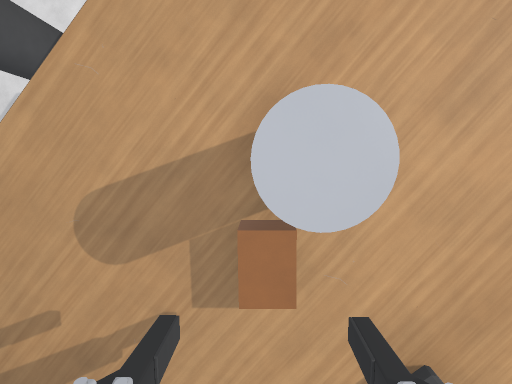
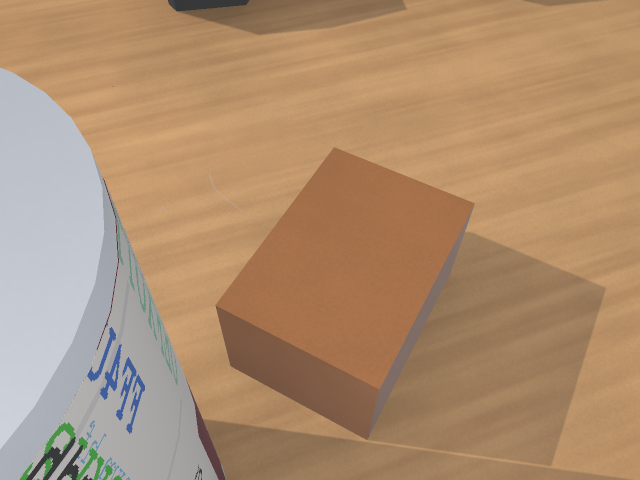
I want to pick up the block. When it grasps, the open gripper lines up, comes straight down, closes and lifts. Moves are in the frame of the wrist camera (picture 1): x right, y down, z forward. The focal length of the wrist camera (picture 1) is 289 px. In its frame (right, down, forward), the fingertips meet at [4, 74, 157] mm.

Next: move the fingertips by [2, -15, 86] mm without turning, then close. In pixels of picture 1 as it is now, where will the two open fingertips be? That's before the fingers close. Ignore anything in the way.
[209, 261] and [317, 261]

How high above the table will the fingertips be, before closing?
19 mm

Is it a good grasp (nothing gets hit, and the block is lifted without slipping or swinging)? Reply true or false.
true

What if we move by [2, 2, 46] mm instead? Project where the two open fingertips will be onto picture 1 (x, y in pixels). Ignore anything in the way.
[199, 298] and [329, 299]

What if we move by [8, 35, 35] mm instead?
[206, 354] and [343, 356]

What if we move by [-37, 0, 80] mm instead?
[160, 281] and [271, 282]

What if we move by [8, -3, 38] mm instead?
[205, 296] and [341, 297]

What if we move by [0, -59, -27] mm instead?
[164, 224] and [367, 225]

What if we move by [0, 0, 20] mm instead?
[188, 311] and [337, 313]

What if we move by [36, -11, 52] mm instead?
[248, 278] and [375, 279]
